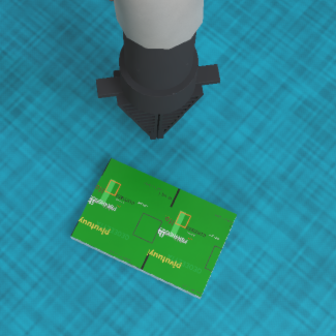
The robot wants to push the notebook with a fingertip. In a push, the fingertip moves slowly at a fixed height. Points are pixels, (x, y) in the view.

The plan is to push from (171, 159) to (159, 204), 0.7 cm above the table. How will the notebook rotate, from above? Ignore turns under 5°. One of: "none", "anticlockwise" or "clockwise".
none
